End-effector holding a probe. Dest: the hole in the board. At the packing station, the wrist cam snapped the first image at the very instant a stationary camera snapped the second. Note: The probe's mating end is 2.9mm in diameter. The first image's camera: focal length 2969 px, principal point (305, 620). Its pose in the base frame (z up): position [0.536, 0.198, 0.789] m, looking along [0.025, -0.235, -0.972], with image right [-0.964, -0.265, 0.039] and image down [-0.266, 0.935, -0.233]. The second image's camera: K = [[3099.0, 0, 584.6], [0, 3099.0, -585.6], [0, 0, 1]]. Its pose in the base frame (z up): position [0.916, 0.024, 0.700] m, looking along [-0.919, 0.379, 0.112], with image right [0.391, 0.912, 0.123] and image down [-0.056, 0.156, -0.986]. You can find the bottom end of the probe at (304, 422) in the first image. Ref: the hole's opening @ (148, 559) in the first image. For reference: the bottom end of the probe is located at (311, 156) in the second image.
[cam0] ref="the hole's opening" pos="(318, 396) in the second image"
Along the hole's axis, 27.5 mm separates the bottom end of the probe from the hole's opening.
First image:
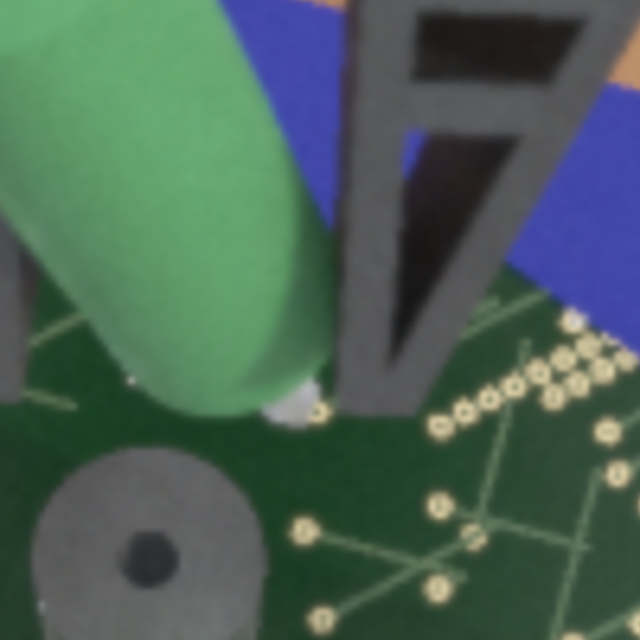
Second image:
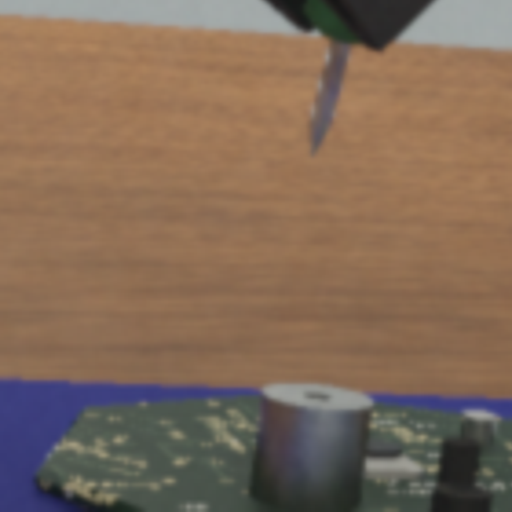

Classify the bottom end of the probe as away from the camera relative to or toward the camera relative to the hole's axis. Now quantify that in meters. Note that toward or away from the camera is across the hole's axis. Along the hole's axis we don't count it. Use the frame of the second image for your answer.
away, 0.0067 m
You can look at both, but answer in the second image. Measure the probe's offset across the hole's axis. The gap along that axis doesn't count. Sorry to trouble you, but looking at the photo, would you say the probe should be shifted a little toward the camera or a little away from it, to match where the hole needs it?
toward
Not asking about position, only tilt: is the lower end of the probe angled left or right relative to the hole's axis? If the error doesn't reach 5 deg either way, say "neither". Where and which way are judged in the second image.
left
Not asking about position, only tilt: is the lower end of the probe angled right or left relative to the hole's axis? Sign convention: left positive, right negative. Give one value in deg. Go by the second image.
7
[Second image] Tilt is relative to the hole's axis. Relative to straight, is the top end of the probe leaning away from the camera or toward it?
It leans 11 degrees toward the camera.
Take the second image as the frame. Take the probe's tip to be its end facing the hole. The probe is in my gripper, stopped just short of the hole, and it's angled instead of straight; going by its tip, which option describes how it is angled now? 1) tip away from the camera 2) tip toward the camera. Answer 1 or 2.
1
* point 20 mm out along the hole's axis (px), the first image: (143, 462)
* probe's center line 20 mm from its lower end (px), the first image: (216, 281)
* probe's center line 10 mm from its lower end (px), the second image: (331, 80)
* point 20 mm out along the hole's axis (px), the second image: (339, 229)
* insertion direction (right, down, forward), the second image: [-0.12, 0.99, -0.11]
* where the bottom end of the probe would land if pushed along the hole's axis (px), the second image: (282, 380)
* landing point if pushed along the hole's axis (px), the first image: (286, 561)
